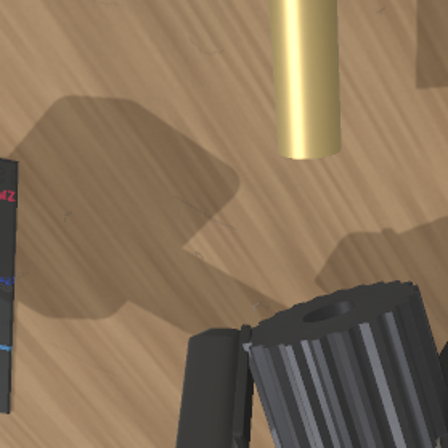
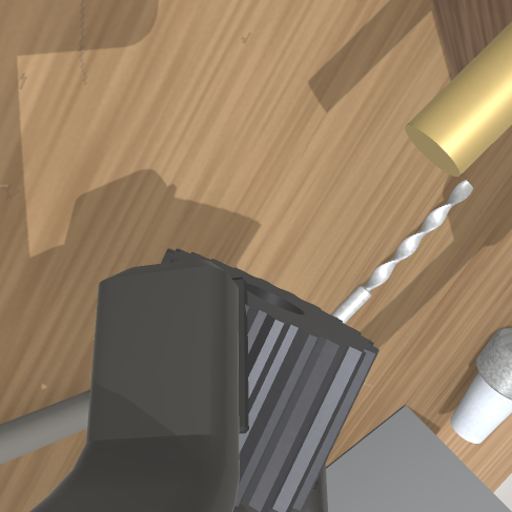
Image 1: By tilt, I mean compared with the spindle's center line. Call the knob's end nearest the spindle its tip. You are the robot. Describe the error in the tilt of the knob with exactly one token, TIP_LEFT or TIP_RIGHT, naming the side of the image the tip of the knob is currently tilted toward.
TIP_LEFT
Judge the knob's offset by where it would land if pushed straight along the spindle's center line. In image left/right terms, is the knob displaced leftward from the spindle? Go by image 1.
No
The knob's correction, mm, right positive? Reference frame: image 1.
-2 mm
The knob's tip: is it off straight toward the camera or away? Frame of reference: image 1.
Away, by 15.6°.
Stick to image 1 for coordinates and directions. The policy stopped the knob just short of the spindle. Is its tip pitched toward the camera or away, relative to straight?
Its tip is pitched away from the camera.
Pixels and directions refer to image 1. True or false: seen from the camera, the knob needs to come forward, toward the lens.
True
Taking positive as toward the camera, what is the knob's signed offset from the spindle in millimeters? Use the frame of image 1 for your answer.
-2 mm
